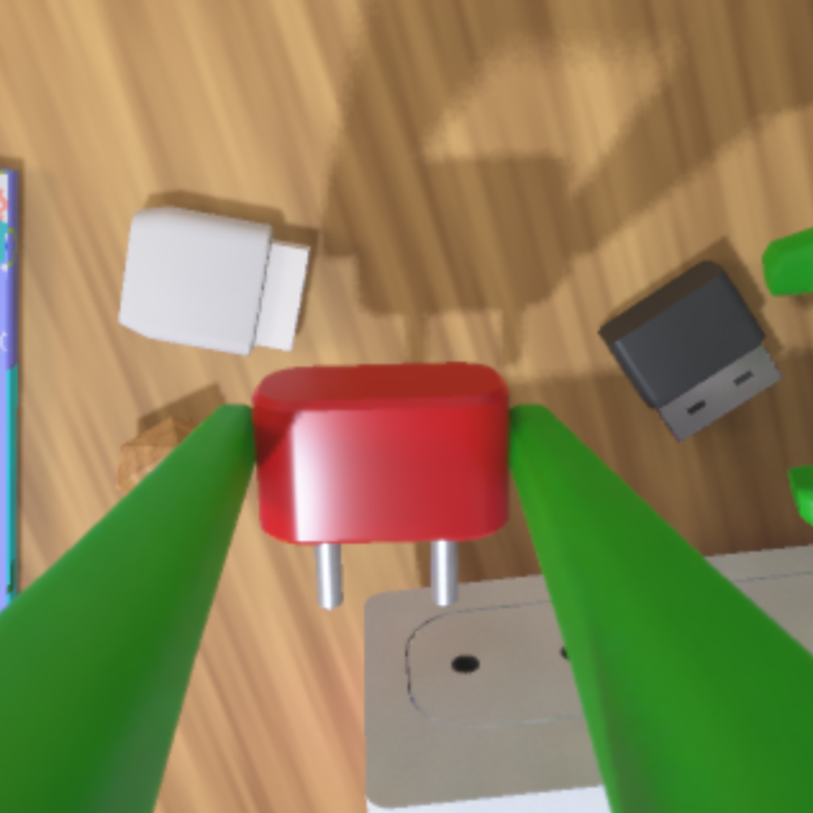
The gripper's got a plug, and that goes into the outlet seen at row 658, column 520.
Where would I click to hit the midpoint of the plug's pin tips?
(387, 602)

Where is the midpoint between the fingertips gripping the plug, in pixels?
(382, 430)

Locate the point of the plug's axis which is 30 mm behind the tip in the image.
(381, 431)

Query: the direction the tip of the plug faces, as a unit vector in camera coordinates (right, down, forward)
[0.03, 0.98, 0.22]

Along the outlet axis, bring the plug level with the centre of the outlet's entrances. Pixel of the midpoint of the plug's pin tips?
(397, 680)

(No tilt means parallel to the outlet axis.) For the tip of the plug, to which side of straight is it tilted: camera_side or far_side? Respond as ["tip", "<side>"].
["tip", "camera_side"]

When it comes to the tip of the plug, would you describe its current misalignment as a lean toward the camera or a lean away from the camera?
Toward

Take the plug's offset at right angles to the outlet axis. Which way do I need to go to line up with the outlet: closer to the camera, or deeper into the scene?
Deeper into the scene.
